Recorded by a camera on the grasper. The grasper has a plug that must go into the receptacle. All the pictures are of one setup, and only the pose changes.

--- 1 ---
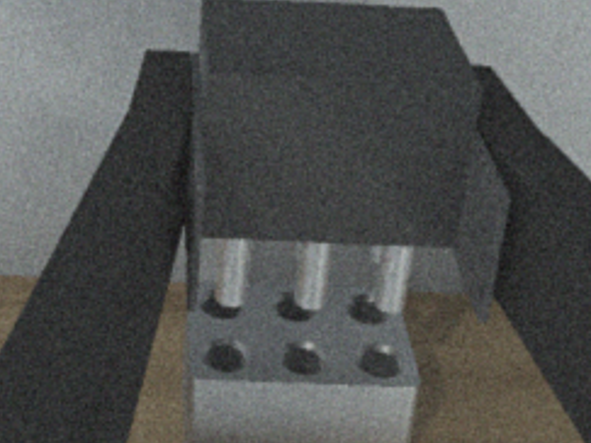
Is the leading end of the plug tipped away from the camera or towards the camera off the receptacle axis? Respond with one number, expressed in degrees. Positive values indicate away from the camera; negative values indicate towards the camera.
0

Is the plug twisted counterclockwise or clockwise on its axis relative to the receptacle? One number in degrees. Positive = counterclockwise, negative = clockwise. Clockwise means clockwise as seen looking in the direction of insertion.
0

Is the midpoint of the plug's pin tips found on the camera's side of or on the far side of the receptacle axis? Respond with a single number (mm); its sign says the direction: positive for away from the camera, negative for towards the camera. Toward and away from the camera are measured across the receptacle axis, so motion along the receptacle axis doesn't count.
0.0

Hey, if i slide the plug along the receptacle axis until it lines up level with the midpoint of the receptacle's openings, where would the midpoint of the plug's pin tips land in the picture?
(298, 331)

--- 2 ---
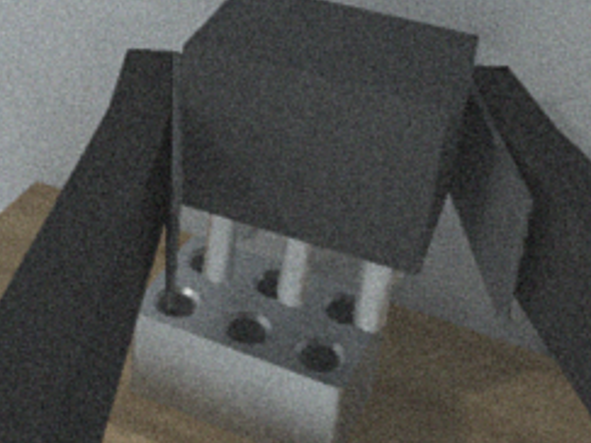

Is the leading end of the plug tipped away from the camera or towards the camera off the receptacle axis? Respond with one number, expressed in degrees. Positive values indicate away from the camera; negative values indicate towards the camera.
0

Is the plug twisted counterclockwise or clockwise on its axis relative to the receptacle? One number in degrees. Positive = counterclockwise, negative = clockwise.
4

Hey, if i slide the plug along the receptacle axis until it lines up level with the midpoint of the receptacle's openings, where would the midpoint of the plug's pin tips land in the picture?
(299, 309)

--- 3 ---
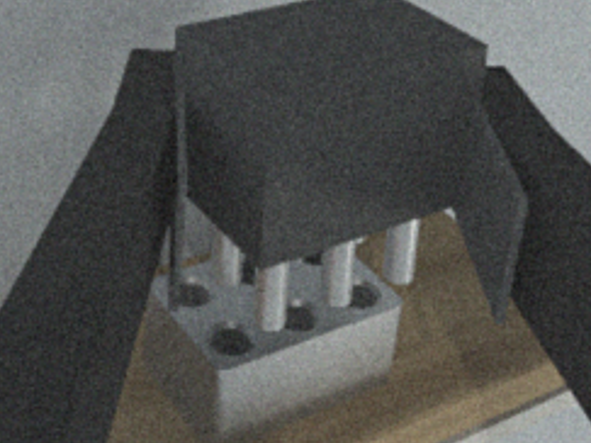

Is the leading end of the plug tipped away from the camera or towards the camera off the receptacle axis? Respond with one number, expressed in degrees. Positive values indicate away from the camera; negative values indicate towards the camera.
-1

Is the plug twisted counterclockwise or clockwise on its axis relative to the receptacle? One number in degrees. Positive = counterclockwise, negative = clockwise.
-1

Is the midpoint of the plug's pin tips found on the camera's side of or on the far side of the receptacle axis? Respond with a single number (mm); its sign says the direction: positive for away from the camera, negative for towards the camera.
-2.3

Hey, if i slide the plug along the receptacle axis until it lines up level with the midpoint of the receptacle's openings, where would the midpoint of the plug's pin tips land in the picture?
(308, 306)

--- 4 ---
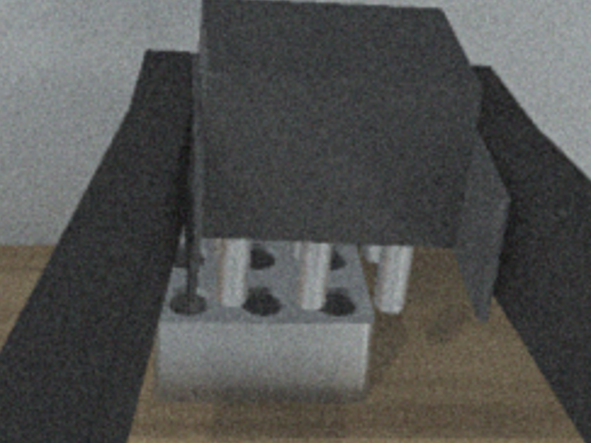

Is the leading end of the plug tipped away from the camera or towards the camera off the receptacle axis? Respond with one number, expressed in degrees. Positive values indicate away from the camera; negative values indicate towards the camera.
1

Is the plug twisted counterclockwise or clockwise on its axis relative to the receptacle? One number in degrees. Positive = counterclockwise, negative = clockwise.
0

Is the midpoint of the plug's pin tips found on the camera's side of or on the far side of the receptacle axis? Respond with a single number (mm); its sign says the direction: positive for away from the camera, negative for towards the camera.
-9.7

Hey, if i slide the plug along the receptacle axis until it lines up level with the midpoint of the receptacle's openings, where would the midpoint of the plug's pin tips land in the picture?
(302, 319)

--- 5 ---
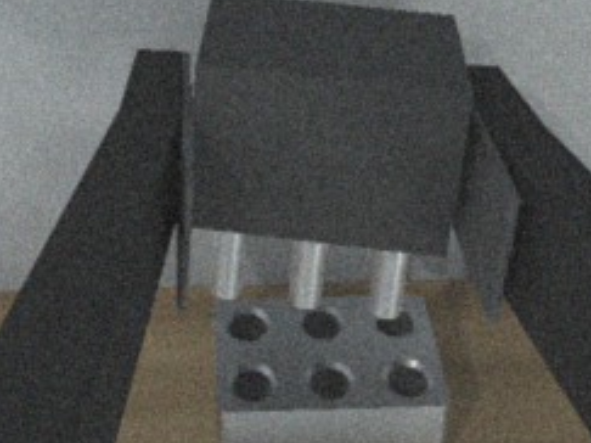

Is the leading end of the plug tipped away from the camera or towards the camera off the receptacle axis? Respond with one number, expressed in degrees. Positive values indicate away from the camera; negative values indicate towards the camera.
-6

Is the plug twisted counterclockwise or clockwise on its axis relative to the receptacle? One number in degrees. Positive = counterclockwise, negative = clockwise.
-7

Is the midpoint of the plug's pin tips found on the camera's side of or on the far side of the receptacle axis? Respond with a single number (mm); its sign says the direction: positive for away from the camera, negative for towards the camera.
2.7

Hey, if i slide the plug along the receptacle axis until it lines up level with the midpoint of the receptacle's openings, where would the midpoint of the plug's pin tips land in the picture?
(303, 335)

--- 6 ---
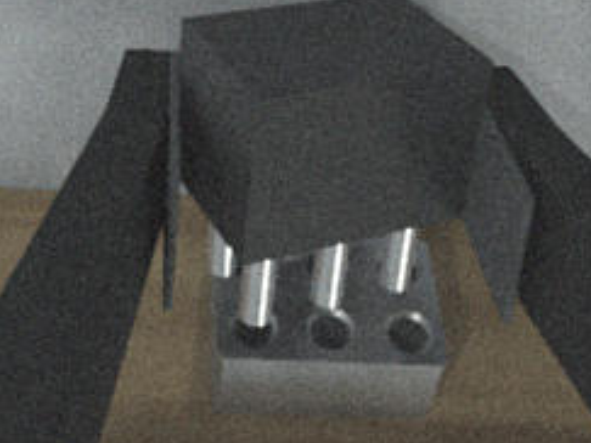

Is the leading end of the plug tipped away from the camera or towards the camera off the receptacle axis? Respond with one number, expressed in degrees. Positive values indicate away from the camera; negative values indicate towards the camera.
-17

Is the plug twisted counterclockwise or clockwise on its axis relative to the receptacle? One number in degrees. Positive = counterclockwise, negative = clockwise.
22

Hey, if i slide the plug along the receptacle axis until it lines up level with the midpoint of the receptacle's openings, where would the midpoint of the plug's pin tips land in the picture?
(303, 292)

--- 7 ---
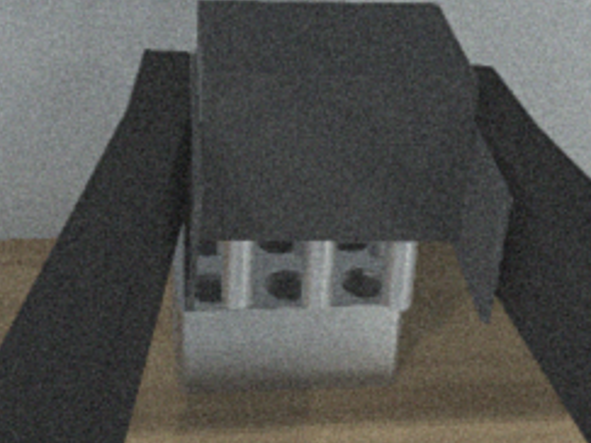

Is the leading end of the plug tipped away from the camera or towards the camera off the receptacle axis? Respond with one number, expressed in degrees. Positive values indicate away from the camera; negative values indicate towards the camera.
0

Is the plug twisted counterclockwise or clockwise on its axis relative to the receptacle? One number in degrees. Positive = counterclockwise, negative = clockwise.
-3

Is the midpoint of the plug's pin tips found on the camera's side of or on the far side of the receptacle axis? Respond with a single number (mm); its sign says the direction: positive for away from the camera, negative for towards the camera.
-6.8

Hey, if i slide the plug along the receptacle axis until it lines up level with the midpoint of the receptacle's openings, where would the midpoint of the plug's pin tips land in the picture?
(311, 291)

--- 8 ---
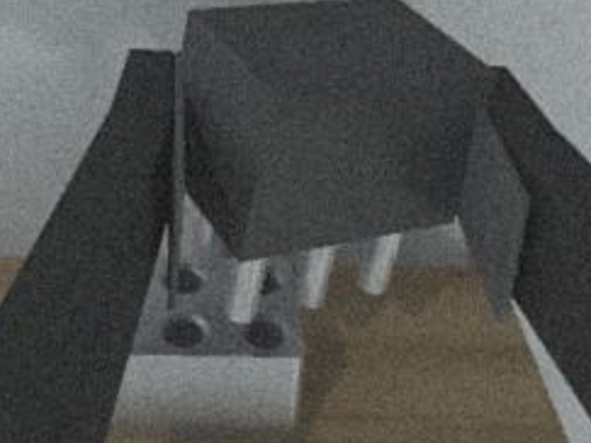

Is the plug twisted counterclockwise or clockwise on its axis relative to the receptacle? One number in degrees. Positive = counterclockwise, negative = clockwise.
25

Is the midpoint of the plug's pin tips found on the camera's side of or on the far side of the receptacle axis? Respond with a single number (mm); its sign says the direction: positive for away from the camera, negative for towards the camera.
5.6

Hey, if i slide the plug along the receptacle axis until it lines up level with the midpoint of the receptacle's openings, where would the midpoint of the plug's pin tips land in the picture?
(286, 288)
